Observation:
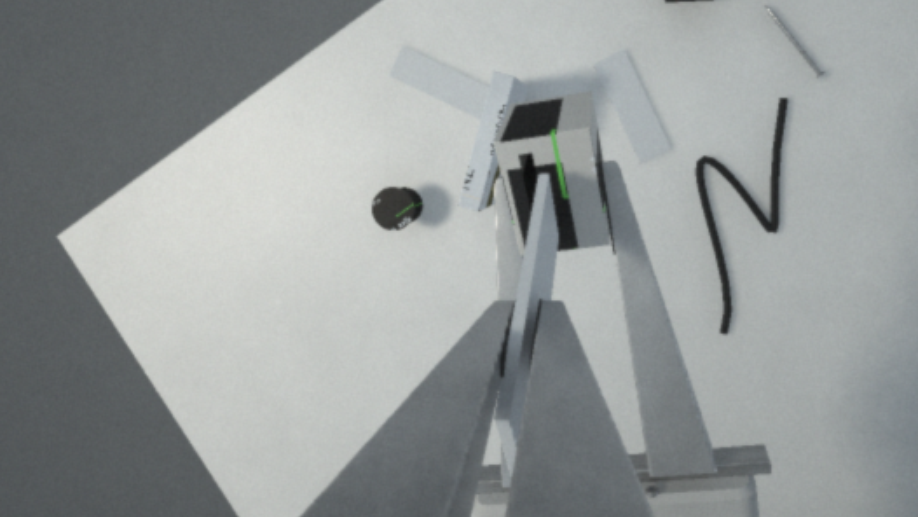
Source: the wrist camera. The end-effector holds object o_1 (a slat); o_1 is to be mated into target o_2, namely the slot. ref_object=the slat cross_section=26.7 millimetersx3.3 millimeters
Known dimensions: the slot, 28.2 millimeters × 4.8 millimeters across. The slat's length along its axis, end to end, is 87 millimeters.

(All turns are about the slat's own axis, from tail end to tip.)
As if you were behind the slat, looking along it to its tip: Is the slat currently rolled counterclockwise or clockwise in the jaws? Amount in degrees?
Counterclockwise, 5 degrees
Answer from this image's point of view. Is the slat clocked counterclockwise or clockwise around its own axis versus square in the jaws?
Counterclockwise
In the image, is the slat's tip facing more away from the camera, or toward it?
Away
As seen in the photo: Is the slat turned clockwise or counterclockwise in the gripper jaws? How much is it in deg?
Counterclockwise, 5 degrees
